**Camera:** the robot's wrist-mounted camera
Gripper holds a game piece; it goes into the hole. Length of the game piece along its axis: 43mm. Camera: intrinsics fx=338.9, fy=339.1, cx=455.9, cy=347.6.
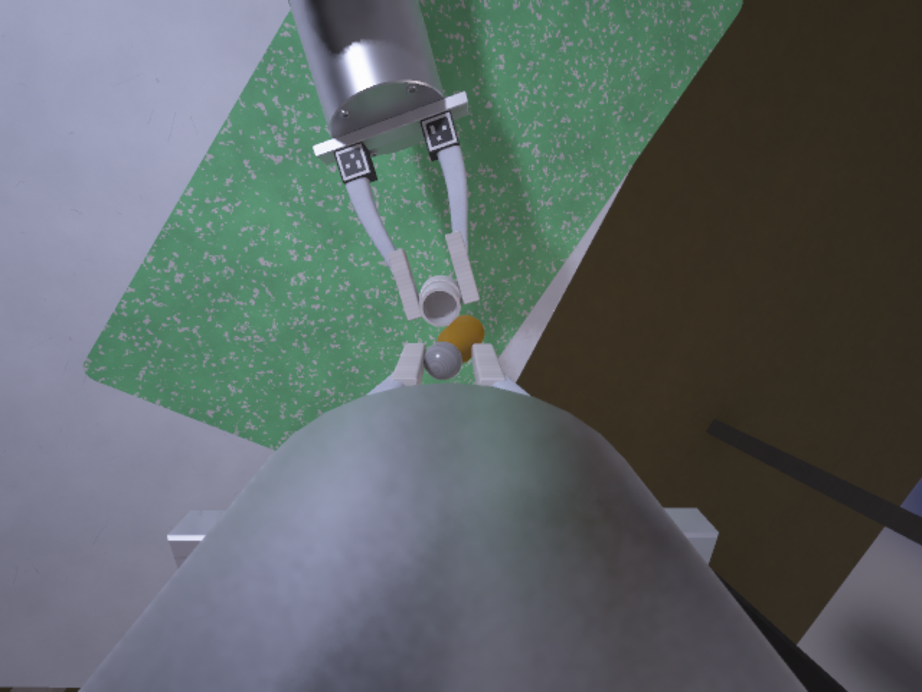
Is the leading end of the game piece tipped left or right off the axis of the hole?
Right
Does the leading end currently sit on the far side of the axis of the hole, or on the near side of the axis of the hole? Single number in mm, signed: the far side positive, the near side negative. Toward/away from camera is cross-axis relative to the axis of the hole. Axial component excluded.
+9.0
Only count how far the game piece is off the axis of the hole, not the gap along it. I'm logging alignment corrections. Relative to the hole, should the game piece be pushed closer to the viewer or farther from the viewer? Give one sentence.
It should be pushed closer to the viewer.
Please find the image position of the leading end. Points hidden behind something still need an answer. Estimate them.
[467, 331]
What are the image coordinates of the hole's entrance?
[440, 307]
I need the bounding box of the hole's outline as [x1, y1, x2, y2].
[422, 290, 457, 323]
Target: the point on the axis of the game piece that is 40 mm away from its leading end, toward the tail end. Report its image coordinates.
[438, 366]
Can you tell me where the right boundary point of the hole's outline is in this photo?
[457, 307]
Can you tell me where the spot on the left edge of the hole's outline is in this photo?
[422, 308]
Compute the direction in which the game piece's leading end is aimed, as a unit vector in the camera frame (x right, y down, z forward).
[0.33, -0.39, 0.86]
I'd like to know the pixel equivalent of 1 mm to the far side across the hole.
1.8
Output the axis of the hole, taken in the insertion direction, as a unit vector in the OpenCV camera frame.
[-0.02, -0.41, 0.91]
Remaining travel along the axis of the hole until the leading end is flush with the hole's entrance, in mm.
12.4 mm
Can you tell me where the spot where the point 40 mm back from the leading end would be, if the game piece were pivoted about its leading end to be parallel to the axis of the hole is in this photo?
[472, 368]
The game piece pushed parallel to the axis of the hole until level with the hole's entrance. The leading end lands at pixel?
[466, 323]
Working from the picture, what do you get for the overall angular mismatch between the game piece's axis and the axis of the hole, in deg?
20°
